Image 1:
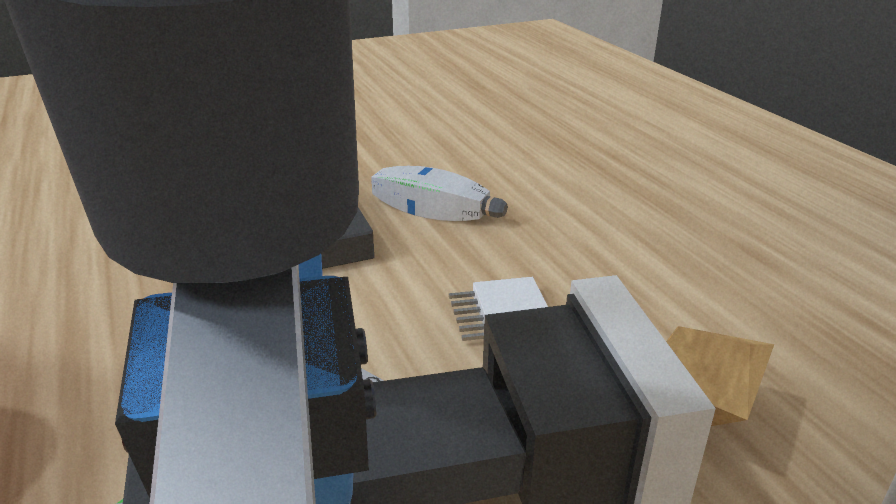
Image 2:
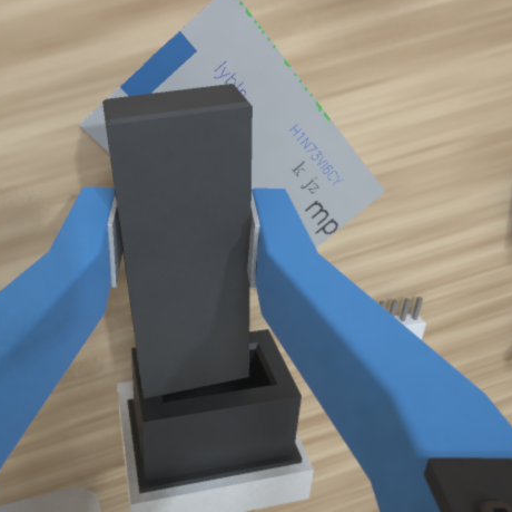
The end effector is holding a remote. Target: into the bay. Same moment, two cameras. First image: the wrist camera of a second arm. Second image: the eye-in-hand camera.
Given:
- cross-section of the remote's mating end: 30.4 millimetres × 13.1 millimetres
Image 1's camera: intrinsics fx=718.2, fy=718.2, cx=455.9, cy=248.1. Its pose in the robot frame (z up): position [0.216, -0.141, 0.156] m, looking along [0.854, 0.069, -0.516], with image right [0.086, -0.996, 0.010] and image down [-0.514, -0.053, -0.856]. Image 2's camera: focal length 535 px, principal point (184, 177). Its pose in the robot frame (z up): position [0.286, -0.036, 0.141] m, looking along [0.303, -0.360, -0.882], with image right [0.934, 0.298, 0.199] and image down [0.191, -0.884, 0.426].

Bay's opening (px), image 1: (504, 410)
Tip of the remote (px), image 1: (502, 426)
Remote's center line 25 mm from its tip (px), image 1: (403, 442)
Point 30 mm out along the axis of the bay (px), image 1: (388, 428)
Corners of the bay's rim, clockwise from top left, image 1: (489, 348), (525, 435), (521, 480), (488, 390)
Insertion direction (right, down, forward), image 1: [0.98, -0.10, 0.19]
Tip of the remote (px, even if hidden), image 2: (192, 371)
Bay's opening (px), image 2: (212, 370)
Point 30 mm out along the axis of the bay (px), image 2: (215, 289)
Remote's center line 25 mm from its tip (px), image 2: (188, 307)
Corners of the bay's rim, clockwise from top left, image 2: (155, 360), (255, 345), (271, 381), (163, 399)
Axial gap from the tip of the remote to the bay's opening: 2.4 mm
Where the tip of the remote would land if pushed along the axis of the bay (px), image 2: (192, 377)
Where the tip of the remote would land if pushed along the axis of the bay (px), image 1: (511, 424)
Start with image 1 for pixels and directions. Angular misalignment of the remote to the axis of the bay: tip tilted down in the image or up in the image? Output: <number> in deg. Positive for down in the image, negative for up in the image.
0
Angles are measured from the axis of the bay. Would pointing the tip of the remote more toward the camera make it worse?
No
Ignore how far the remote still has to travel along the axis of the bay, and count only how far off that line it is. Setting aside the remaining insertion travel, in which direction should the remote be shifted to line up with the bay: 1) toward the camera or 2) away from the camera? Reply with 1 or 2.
2
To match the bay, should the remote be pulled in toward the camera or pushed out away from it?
Pushed out
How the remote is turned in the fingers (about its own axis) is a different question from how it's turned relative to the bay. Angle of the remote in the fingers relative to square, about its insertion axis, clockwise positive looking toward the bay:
-12°
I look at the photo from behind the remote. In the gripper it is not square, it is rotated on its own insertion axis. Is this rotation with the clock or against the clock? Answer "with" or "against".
against
